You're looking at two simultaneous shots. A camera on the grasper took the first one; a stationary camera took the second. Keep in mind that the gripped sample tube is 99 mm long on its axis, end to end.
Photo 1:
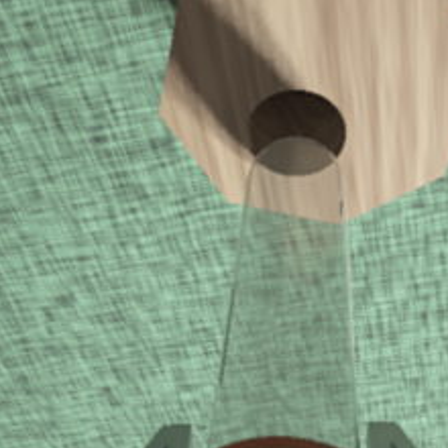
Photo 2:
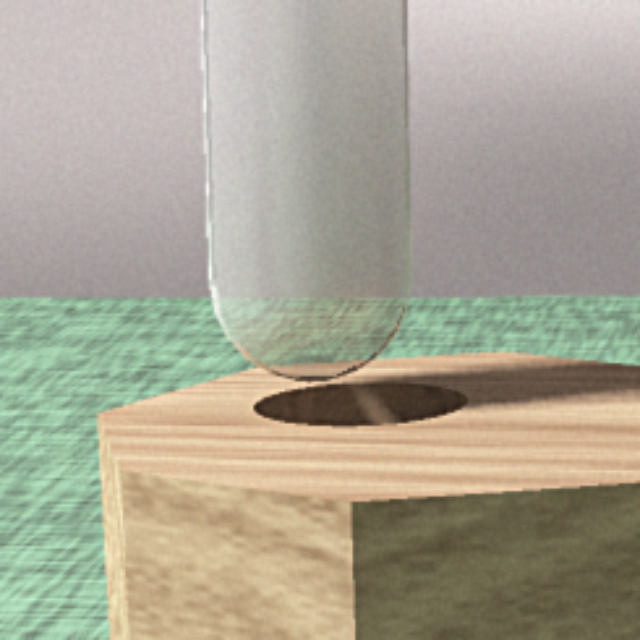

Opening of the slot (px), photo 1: (296, 134)
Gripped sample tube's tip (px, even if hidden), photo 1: (296, 160)
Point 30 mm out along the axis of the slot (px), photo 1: (298, 206)
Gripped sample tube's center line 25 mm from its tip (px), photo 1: (293, 222)
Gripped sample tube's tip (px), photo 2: (313, 378)
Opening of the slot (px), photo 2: (360, 403)
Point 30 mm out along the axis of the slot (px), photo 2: (352, 142)
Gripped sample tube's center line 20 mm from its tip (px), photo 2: (308, 205)
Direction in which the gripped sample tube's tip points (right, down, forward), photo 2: [0.02, 0.97, 0.25]
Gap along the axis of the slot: 2.7 mm
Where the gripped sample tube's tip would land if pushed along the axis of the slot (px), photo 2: (313, 401)
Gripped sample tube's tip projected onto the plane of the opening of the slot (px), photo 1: (296, 154)
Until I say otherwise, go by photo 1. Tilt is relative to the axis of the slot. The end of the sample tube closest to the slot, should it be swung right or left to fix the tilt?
It should be swung left.
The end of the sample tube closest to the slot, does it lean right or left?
It leans right.
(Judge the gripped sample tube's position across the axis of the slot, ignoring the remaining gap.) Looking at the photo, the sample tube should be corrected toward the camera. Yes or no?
Yes
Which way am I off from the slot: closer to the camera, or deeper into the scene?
Deeper into the scene.
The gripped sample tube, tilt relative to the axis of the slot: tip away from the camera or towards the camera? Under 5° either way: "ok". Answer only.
ok
